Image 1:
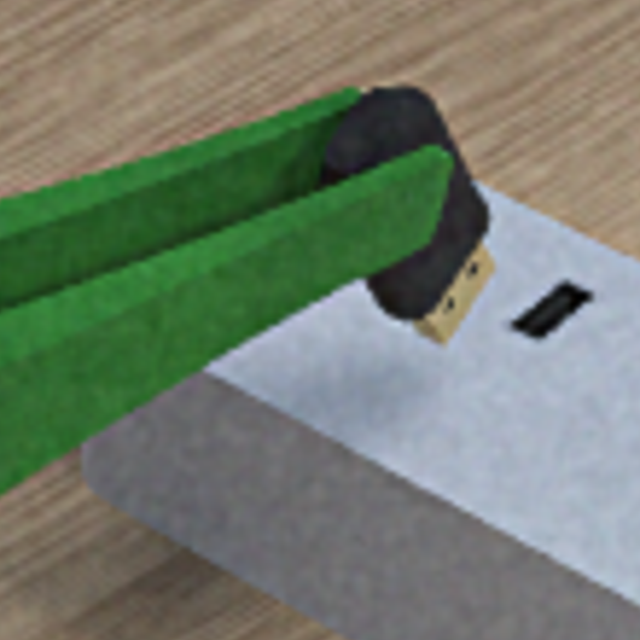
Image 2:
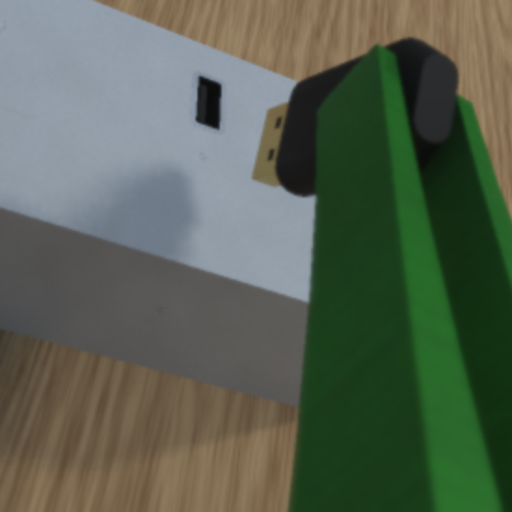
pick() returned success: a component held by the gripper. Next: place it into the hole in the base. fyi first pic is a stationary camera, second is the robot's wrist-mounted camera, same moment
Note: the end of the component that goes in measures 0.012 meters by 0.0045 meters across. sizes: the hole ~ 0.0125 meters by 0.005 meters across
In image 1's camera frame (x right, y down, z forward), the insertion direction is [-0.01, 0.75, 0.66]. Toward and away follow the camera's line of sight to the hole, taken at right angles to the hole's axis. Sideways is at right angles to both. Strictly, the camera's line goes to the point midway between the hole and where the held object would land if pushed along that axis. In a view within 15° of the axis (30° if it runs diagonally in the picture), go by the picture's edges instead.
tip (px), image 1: (457, 300)
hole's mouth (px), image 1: (552, 311)
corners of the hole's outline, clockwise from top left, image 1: (507, 326), (564, 279), (596, 295), (539, 343)
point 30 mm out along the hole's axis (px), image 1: (569, 123)
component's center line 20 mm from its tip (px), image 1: (417, 228)
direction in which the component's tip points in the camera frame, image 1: [0.30, 0.39, 0.87]
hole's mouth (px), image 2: (208, 102)
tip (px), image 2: (271, 147)
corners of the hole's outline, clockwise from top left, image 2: (198, 75), (221, 83), (219, 130), (195, 122)
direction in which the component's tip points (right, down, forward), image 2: [-0.46, 0.21, 0.86]
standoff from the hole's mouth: 19 mm
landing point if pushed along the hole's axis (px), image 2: (217, 213)
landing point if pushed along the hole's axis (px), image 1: (448, 418)

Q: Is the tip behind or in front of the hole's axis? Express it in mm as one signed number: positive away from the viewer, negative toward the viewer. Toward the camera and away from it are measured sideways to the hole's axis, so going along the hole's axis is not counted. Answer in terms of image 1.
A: -23

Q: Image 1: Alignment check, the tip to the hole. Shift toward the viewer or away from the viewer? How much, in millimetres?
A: 23 mm away

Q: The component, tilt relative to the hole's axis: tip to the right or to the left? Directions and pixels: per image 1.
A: right

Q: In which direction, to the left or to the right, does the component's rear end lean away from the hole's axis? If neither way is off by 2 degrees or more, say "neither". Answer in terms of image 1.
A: left

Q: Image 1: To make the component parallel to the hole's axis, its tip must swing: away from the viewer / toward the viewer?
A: toward

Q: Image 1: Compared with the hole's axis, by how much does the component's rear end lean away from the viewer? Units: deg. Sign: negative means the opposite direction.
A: -26

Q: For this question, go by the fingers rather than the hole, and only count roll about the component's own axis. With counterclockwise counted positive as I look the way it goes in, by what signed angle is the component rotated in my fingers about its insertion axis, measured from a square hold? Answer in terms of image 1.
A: 10°

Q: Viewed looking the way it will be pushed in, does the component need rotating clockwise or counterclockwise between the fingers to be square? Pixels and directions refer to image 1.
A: clockwise

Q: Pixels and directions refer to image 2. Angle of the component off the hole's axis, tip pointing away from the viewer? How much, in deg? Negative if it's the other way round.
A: 27

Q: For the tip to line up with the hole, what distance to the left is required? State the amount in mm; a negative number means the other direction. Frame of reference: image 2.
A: 13
